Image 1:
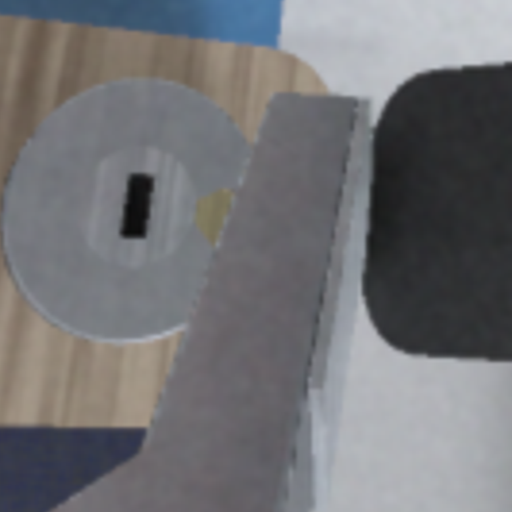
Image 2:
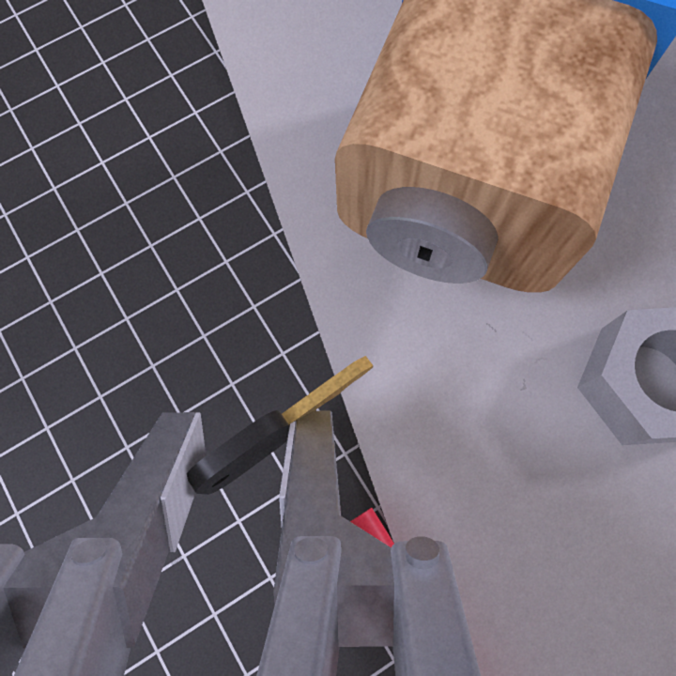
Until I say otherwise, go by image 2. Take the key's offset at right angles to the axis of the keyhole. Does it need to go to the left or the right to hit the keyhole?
right
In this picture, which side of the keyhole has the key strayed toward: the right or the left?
It has strayed toward the left.
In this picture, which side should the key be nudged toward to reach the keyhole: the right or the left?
It should be nudged toward the right.
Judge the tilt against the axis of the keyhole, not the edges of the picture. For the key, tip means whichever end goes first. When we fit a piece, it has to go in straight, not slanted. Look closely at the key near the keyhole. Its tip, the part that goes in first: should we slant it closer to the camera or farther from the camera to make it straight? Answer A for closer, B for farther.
B
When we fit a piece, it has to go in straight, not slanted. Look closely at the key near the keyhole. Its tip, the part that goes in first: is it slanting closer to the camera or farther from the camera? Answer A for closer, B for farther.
A
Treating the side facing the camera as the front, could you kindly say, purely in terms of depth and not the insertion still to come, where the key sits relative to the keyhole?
In front of it
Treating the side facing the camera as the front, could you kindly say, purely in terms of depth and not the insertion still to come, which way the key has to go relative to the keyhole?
Toward the back
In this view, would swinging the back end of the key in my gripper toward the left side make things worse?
Yes
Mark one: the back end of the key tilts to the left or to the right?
left
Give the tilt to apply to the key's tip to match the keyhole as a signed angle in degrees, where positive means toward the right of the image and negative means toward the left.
-32.3°
